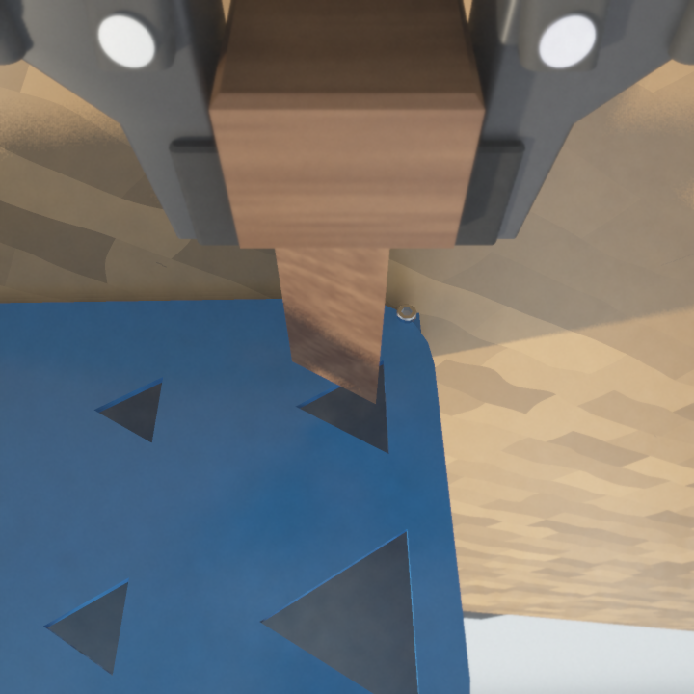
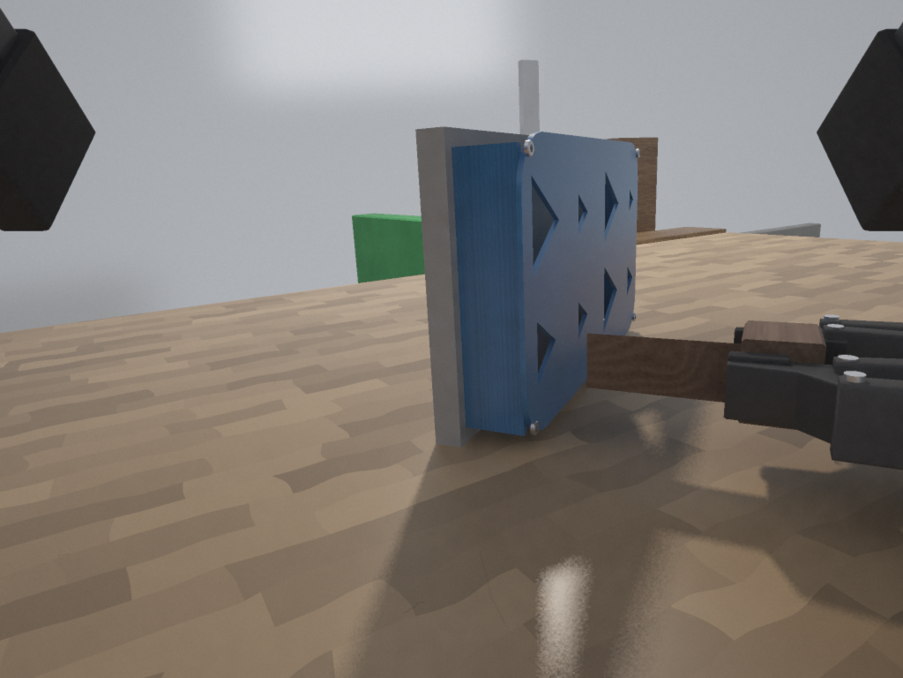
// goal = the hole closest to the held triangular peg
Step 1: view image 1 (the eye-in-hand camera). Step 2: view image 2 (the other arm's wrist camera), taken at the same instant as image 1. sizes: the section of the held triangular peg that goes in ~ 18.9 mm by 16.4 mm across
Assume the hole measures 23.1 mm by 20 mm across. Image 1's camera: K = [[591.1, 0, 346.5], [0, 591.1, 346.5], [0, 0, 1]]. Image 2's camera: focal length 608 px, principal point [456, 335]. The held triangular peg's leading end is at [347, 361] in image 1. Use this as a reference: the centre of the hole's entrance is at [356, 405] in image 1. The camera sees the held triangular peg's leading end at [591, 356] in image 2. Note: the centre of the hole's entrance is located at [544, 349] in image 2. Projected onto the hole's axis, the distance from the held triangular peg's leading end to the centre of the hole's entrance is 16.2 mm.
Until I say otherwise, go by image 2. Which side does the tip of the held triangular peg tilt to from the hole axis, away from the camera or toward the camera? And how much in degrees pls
0.0°
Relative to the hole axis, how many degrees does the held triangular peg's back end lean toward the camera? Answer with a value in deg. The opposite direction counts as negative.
0.0
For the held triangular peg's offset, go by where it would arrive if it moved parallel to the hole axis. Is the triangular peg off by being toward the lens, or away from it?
Away from the lens, 2 mm.
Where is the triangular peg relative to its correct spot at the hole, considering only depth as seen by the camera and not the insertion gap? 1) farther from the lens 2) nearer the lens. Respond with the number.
1
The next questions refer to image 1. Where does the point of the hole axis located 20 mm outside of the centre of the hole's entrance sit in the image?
[357, 358]
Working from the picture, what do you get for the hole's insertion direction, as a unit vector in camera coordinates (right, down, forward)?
[0.00, 0.53, 0.85]
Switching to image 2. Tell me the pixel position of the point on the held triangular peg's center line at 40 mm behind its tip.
[717, 367]
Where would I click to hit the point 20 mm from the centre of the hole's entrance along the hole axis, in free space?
[600, 354]
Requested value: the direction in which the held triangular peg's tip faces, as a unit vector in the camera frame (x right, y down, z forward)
[-0.89, -0.07, 0.45]
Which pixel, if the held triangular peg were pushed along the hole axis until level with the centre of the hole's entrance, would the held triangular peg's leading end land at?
[545, 352]
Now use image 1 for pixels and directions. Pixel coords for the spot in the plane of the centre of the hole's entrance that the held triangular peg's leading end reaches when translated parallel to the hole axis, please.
[347, 398]
